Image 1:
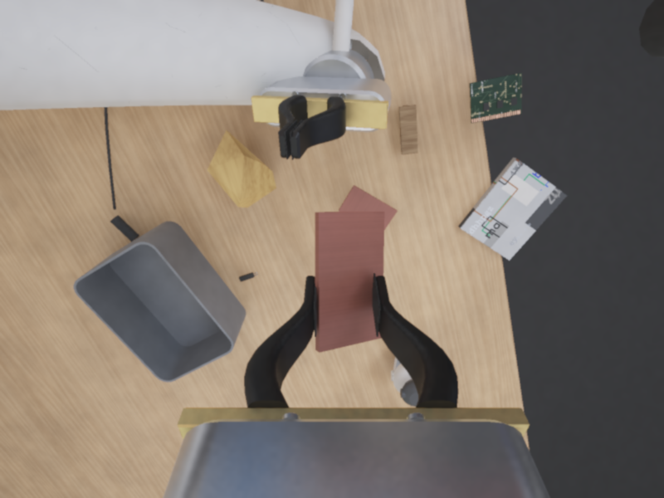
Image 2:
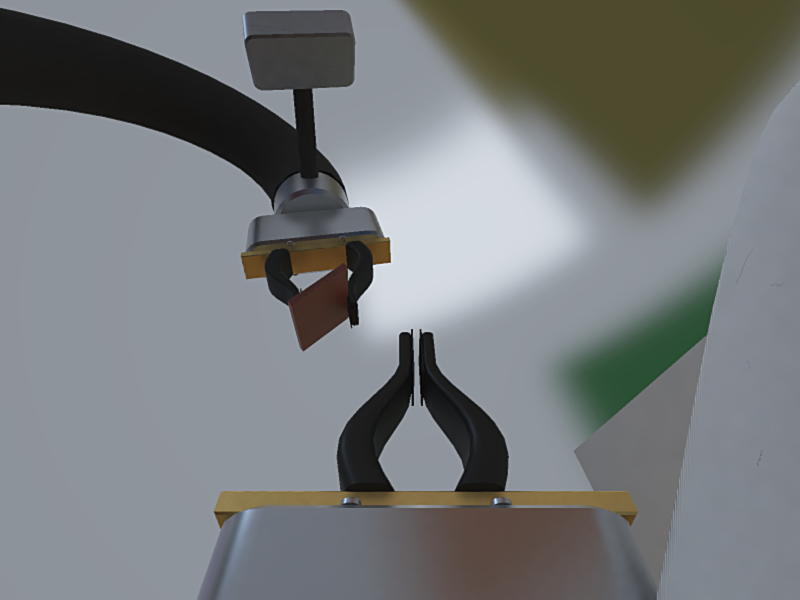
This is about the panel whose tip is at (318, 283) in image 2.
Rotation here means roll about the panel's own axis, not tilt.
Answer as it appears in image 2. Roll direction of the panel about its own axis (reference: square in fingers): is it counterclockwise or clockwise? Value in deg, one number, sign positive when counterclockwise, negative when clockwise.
32
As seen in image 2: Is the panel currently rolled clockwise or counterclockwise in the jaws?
Counterclockwise
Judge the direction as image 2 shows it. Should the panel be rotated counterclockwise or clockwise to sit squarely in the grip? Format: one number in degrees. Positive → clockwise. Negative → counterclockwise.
32
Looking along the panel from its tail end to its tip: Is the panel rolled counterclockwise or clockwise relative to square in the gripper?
Clockwise
